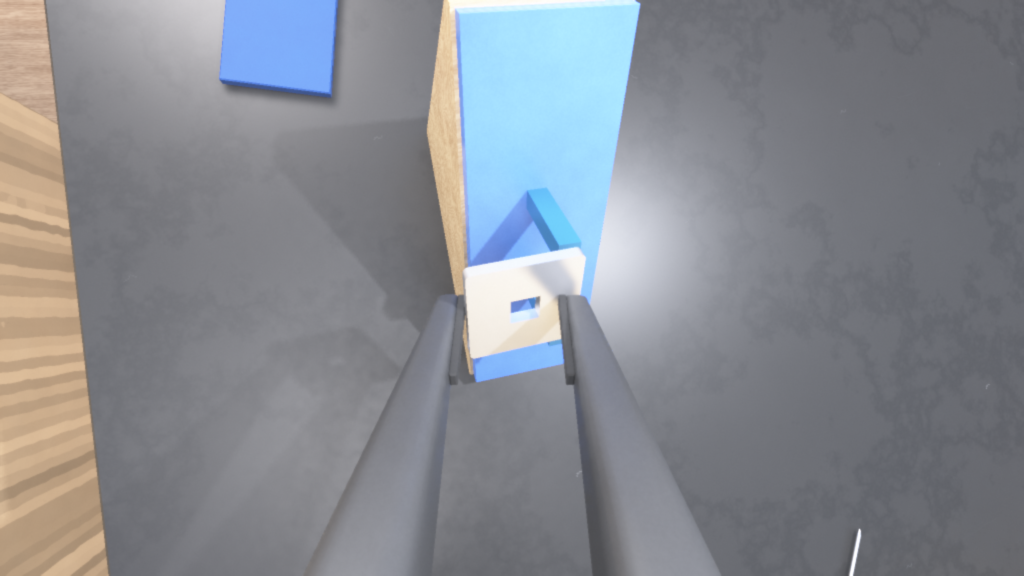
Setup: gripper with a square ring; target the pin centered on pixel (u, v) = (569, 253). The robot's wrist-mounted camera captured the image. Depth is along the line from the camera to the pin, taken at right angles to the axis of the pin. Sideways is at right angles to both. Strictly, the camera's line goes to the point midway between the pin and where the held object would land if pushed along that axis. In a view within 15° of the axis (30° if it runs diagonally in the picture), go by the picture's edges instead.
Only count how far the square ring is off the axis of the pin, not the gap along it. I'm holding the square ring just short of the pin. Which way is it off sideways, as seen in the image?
Left.

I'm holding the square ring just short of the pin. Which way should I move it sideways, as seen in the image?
Right.

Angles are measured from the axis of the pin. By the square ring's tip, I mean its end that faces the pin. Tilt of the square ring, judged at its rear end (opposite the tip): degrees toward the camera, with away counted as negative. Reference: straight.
-2°

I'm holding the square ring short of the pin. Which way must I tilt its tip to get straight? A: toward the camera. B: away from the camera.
B
